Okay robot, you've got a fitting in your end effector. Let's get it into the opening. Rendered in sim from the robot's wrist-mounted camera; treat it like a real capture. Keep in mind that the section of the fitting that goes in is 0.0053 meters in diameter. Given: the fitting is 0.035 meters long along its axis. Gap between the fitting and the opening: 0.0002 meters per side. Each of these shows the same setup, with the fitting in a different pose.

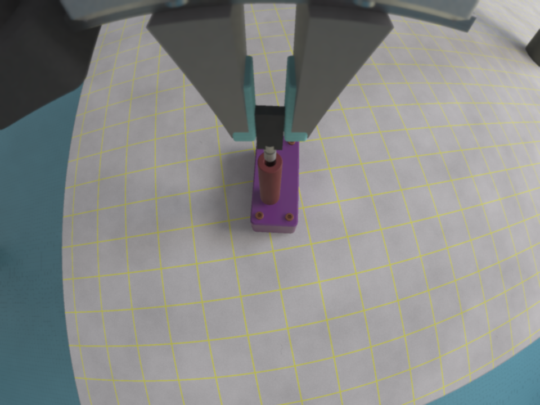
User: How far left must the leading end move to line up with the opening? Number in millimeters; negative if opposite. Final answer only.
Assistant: 0.0

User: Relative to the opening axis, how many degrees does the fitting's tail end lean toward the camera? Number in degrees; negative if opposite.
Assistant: 0

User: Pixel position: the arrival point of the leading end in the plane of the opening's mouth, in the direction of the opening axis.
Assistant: (270, 161)

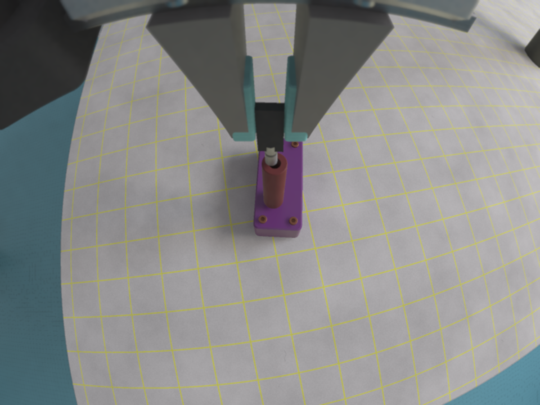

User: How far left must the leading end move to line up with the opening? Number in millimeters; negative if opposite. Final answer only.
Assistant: -1.5

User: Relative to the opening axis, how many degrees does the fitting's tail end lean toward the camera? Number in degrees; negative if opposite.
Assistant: -5

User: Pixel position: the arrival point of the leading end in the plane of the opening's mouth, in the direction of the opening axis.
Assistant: (271, 163)
